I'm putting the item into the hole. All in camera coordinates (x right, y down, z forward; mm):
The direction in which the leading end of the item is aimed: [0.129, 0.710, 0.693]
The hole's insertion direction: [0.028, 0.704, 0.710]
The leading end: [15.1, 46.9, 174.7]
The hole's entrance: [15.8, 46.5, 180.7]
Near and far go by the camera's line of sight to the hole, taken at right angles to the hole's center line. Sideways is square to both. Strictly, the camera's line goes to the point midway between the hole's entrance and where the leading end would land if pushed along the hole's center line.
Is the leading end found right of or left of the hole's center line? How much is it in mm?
0 mm

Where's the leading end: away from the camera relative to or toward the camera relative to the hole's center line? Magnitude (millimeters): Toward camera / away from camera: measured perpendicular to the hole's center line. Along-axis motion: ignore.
toward, 5 mm

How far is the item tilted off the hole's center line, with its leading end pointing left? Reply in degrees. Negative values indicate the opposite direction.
-5.9
